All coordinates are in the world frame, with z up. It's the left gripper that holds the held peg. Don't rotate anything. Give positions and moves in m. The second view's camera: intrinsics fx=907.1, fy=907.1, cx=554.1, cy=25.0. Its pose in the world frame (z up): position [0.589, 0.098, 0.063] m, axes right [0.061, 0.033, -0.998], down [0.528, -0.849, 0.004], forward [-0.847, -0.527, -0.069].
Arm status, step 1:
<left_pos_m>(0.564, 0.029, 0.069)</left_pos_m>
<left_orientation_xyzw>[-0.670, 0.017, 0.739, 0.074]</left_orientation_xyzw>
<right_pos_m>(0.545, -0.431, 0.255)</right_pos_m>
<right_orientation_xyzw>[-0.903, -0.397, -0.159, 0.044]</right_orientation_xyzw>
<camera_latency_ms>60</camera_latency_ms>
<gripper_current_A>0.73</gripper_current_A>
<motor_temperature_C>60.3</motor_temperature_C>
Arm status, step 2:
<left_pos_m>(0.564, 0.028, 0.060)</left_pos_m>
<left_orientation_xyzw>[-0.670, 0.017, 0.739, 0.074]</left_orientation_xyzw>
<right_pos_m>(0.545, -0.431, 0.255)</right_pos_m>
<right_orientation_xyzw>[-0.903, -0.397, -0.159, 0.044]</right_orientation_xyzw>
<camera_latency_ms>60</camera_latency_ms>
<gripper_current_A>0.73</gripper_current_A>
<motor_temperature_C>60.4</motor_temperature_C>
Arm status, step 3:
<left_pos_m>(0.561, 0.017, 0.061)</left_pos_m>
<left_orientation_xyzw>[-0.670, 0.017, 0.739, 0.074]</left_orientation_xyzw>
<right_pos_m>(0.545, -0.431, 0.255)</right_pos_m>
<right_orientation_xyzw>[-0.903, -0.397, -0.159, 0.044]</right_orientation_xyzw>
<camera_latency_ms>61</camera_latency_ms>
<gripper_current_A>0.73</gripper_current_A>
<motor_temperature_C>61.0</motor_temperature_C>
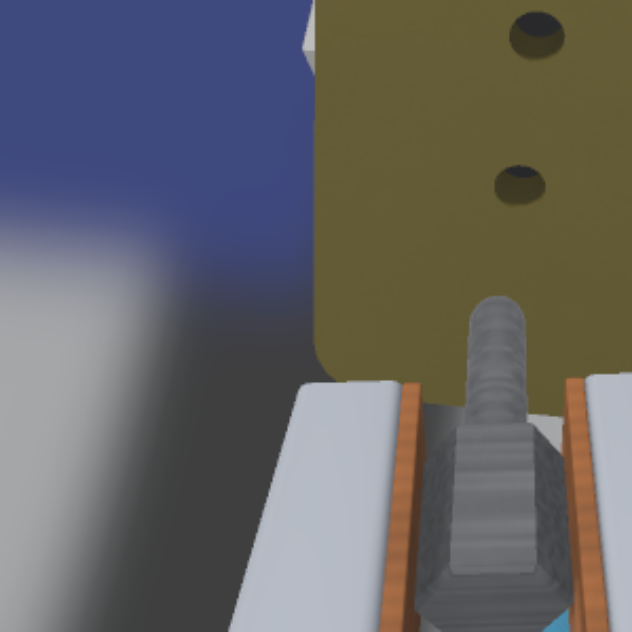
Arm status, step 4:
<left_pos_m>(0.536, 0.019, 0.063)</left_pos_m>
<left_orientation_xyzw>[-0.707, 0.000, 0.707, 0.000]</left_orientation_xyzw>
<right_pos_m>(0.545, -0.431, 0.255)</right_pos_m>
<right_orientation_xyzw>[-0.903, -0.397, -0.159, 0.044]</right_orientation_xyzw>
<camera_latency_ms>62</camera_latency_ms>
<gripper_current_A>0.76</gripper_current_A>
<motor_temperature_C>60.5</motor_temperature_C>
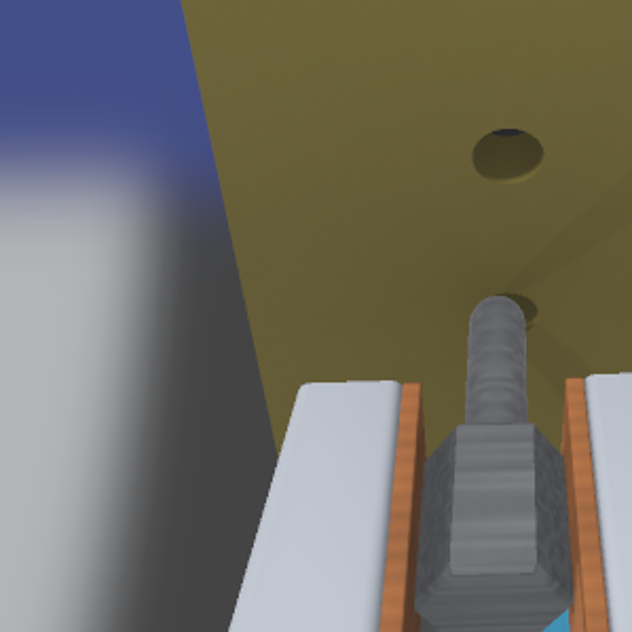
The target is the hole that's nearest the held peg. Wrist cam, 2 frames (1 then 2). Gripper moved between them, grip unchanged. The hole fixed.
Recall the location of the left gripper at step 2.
(0.564, 0.028, 0.060)
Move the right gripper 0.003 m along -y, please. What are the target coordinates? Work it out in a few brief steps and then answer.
Now at (0.545, -0.431, 0.255)
Move by (0.000, -0.003, 0.000)
x: 0.545 + 0.000 = 0.545
y: -0.431 - 0.003 = -0.434
z: 0.255 + 0.000 = 0.255
Answer: (0.545, -0.434, 0.255)
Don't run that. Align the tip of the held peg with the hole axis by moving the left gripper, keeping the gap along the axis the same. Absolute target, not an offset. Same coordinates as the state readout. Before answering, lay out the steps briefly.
Now at (0.536, 0.019, 0.063)
Move by (0.000, -0.002, -0.001)
x: 0.536 + 0.000 = 0.536
y: 0.019 - 0.002 = 0.017
z: 0.063 - 0.001 = 0.062
Answer: (0.536, 0.017, 0.062)
